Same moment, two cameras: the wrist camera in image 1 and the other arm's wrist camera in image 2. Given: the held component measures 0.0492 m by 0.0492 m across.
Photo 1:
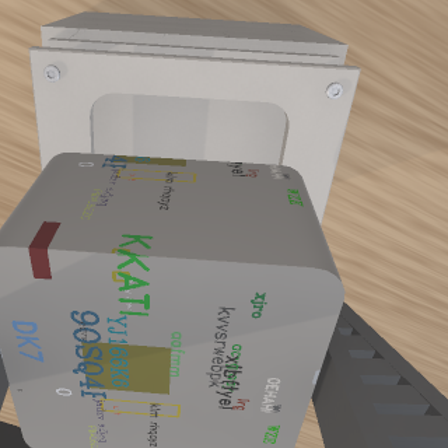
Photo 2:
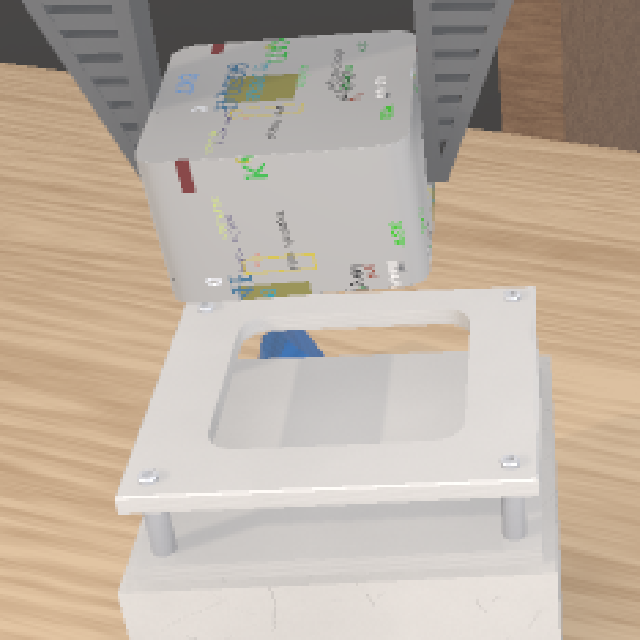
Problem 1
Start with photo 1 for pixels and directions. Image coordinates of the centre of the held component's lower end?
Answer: (170, 264)

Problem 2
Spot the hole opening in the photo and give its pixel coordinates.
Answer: (184, 191)

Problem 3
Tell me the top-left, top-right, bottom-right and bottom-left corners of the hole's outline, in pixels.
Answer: (88, 91), (293, 103), (261, 272), (96, 262)

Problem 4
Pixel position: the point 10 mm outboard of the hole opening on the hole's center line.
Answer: (184, 207)

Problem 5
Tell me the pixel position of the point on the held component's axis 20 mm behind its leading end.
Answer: (162, 333)

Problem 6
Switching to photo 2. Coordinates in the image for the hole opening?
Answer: (346, 374)

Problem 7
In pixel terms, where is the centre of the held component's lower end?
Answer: (312, 227)

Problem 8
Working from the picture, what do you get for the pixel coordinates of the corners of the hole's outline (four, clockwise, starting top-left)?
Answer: (242, 316), (471, 307), (463, 439), (202, 450)

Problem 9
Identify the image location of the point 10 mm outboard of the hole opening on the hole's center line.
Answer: (341, 335)

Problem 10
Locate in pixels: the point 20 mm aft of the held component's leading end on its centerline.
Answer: (294, 140)

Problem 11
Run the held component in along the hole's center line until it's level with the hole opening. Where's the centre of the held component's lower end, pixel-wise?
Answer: (333, 376)

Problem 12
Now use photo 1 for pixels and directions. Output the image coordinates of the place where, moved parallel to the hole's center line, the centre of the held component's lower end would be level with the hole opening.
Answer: (174, 193)

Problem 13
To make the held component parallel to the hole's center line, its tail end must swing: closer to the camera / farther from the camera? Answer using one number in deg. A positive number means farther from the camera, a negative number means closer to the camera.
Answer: -4

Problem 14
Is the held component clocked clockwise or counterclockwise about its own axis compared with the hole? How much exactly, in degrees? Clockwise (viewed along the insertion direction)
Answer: 1° counterclockwise

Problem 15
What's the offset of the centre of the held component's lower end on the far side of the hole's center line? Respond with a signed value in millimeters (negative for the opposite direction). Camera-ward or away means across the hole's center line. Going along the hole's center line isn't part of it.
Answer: 0.7

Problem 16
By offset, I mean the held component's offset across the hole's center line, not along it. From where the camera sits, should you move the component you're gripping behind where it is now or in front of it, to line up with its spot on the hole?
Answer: In front

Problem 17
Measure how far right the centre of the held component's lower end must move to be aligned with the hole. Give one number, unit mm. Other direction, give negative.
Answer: 2.7

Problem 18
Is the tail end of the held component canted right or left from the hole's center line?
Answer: Left
